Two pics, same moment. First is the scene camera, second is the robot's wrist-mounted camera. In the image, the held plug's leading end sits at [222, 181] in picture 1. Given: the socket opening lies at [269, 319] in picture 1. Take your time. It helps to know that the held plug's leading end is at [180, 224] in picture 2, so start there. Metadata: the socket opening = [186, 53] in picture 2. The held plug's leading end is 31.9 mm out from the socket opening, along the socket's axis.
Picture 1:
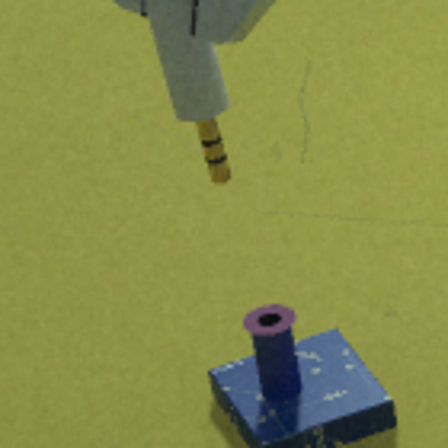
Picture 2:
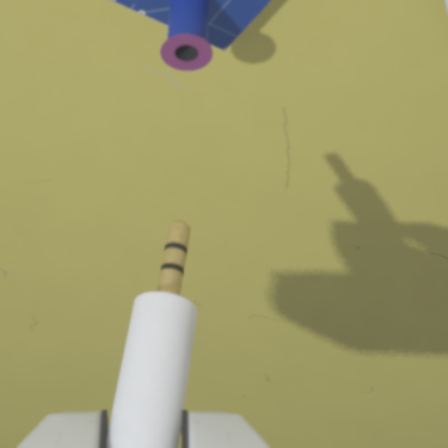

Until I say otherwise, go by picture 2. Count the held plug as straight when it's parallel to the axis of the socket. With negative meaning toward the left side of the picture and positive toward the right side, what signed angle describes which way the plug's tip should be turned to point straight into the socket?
-6°
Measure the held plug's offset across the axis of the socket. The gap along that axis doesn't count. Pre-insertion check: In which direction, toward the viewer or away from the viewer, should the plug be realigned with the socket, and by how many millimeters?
Toward the viewer, 5.6 mm
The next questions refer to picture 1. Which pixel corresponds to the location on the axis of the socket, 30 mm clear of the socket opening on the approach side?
[243, 174]
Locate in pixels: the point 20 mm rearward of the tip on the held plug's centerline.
[193, 76]
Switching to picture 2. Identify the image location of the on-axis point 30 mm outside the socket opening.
[178, 194]
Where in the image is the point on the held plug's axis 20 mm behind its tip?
[159, 346]
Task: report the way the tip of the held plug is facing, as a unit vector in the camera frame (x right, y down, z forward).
[0.17, -0.75, 0.64]
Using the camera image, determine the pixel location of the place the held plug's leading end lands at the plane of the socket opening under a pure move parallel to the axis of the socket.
[188, 74]
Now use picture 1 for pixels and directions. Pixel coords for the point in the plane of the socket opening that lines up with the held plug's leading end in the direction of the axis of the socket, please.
[251, 336]
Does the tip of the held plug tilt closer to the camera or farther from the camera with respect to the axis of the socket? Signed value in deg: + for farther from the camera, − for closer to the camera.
-4
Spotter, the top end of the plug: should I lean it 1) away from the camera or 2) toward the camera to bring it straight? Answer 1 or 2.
2
